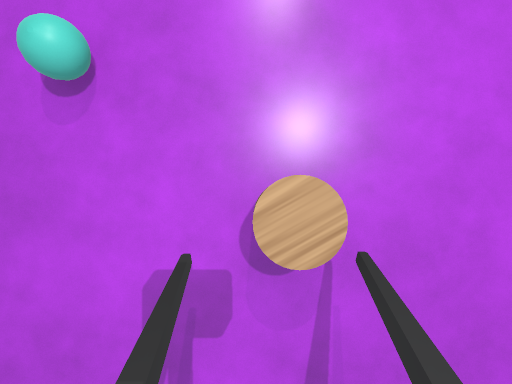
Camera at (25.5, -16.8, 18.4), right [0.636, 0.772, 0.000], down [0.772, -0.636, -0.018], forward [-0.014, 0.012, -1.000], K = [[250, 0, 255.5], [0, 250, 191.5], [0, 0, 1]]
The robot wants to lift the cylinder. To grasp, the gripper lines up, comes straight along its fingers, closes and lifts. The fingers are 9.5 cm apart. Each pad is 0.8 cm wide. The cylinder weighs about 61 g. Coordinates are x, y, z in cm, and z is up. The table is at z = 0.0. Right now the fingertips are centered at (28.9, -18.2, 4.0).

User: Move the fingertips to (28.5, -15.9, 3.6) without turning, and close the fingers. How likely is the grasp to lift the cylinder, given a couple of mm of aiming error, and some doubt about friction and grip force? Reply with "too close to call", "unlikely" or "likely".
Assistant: likely

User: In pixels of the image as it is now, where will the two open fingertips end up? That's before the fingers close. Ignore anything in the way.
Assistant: (220, 225) and (380, 223)

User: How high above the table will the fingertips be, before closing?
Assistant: 3.6 cm
